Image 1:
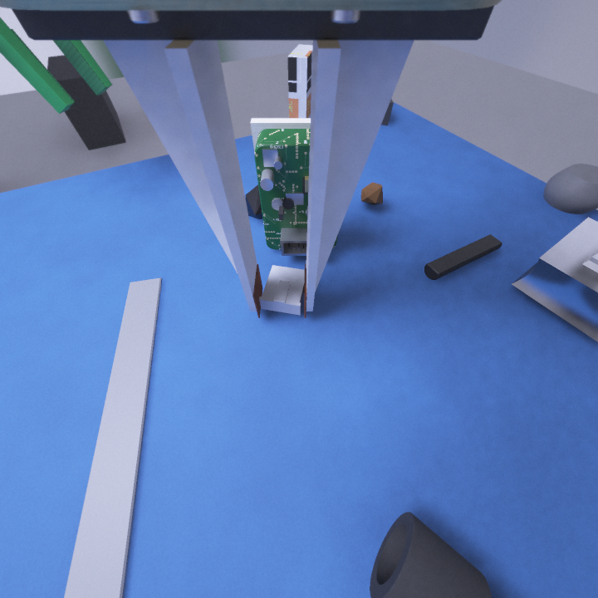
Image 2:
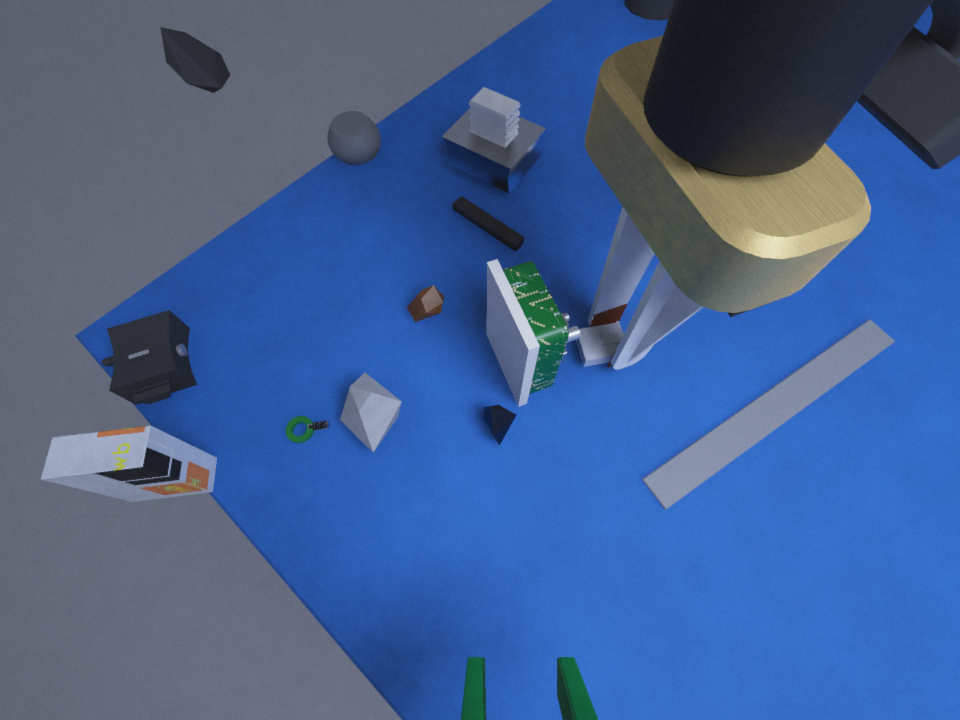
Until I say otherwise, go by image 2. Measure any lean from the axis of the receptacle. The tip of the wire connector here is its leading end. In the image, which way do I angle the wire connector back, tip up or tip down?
Tip down
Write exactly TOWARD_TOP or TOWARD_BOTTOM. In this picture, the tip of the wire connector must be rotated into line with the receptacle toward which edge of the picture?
TOWARD_BOTTOM
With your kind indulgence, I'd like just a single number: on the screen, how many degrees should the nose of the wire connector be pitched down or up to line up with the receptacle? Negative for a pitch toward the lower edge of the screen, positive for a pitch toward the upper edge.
-10°
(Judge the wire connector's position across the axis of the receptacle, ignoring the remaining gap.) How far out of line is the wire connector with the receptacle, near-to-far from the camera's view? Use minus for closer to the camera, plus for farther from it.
+3.7 mm
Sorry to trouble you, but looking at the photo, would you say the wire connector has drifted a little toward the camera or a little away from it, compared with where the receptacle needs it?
away
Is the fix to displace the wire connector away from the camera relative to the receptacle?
No
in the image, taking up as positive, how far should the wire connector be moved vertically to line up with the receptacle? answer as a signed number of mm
+8.9 mm
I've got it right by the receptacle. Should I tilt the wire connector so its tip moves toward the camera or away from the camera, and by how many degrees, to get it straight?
Tip toward the camera, 5°
